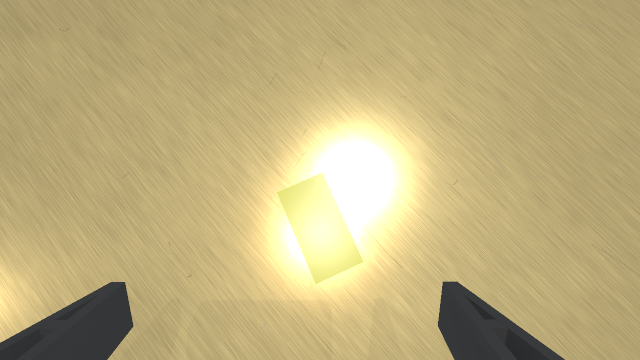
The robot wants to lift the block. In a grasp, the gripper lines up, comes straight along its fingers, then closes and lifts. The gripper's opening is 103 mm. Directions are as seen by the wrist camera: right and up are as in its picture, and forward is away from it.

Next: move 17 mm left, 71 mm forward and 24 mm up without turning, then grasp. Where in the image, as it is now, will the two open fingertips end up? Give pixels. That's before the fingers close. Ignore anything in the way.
(179, 210) and (359, 209)

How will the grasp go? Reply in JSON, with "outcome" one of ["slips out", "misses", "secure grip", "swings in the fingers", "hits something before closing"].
{"outcome": "secure grip"}

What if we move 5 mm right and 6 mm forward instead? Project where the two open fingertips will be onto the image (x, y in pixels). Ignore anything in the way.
(155, 297) and (448, 296)

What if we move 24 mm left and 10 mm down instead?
(57, 333) and (368, 333)

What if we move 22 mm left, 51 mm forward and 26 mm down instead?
(151, 314) and (355, 313)
